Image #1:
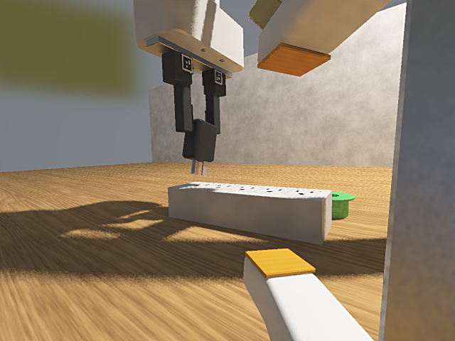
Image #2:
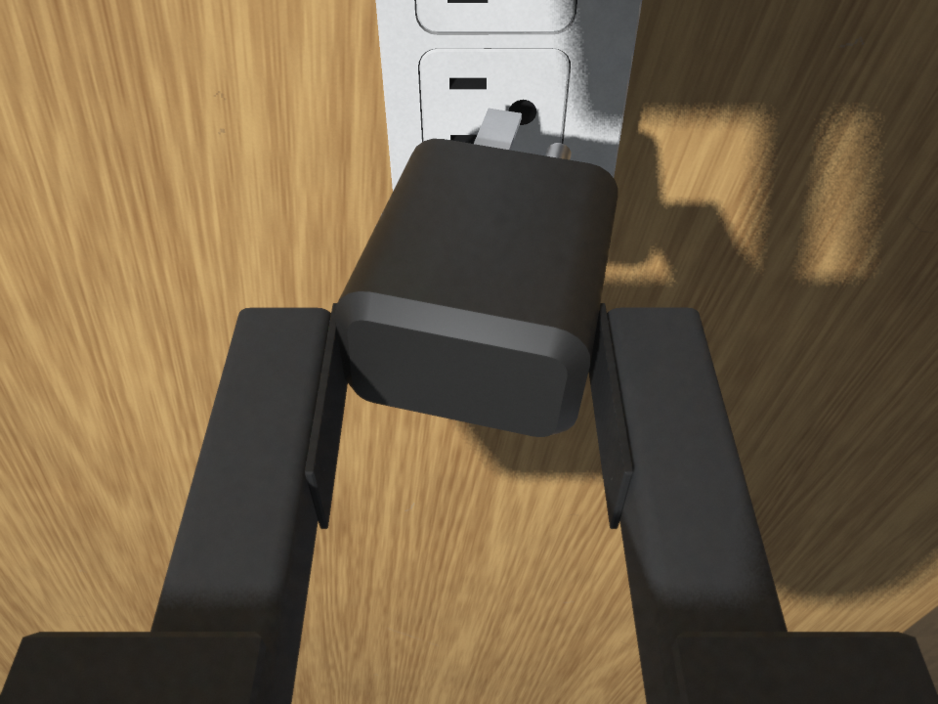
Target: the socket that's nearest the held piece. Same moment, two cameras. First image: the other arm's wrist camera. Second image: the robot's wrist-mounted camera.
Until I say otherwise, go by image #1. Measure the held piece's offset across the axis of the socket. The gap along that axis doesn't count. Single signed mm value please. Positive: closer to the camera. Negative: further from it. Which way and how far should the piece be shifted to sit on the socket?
-5
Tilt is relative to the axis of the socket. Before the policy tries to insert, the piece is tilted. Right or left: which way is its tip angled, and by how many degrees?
Left, 9 degrees
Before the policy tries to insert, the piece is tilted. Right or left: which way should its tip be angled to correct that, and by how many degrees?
Right, 9 degrees
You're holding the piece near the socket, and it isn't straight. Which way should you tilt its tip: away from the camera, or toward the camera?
away
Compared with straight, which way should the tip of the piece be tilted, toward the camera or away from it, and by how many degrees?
Away from the camera, 9°
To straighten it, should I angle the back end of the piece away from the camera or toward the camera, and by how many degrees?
Toward the camera, 9 degrees
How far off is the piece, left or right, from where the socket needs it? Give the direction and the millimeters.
4 mm left
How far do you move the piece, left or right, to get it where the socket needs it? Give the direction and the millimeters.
4 mm right
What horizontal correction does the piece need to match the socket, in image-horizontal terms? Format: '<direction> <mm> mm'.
right 4 mm
